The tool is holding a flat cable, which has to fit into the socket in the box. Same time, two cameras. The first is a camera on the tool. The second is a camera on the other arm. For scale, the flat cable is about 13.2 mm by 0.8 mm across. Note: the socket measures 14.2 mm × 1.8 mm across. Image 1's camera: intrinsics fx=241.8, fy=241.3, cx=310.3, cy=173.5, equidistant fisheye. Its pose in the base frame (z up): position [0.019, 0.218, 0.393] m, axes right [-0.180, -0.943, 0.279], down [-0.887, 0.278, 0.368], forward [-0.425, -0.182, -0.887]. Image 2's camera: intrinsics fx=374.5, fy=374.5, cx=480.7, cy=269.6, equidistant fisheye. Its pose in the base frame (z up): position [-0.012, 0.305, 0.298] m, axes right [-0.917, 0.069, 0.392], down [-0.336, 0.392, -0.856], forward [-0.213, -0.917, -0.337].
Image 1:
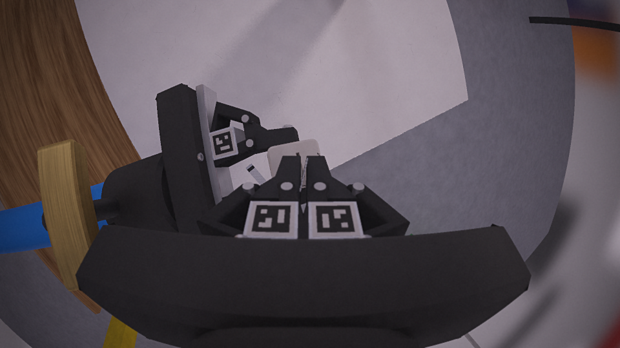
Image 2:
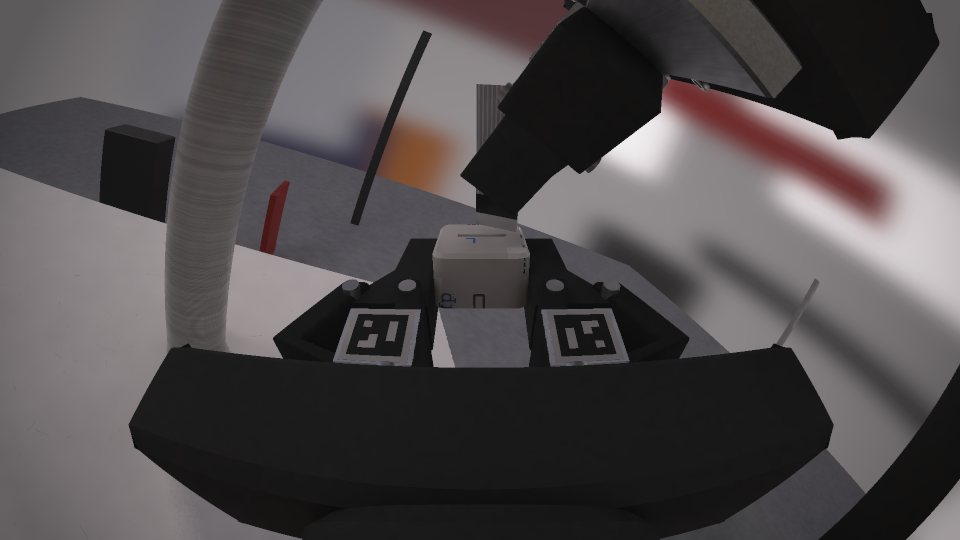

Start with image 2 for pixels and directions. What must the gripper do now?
Swing the flat cable's rear end 9° to the far side, pivoting on its leading end. Roll it 25° counterclockwise, as seen from its rear end. Move the flat cable 4.1 mm left and 0.9 mm to the near side. Then push it straight in.

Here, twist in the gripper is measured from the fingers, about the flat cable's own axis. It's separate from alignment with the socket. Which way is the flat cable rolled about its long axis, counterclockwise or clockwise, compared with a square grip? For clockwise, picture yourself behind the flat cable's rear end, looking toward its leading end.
clockwise
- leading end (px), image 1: [303, 172]
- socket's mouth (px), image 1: [300, 165]
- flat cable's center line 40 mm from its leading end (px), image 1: [303, 174]
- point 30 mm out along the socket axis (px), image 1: [309, 162]
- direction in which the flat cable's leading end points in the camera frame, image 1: [-0.03, -0.03, 1.00]
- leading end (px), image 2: [496, 227]
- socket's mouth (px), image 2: [482, 235]
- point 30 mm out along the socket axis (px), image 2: [482, 135]
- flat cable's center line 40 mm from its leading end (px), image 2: [499, 93]
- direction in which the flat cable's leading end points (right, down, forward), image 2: [-0.01, 0.84, 0.54]
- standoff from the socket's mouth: 2.3 mm
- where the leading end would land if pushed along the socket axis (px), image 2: [495, 234]
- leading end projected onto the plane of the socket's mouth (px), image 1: [303, 172]
